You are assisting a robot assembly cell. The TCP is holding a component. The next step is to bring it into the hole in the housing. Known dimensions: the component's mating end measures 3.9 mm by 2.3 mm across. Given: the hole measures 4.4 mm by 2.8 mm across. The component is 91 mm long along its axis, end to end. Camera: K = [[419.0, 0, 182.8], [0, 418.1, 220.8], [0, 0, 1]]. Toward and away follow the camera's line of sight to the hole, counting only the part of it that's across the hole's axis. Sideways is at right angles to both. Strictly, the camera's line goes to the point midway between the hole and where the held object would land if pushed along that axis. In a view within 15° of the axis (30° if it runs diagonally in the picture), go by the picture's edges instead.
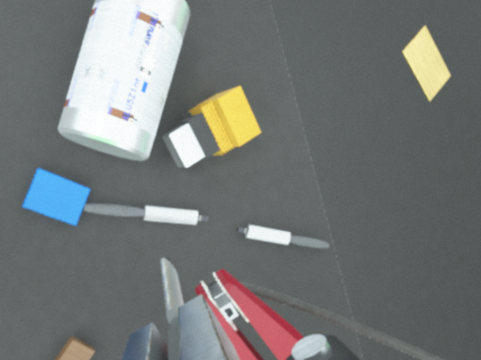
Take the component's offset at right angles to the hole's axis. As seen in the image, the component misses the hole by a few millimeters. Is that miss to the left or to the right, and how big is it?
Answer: To the left, 13.1 mm
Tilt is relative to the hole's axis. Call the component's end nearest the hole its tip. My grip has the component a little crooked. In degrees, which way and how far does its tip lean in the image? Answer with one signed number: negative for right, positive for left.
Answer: -3°
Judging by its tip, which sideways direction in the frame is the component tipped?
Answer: Right
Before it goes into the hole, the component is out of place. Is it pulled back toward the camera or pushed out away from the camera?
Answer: Pulled back
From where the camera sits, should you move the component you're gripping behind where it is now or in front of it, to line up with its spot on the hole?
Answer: Behind
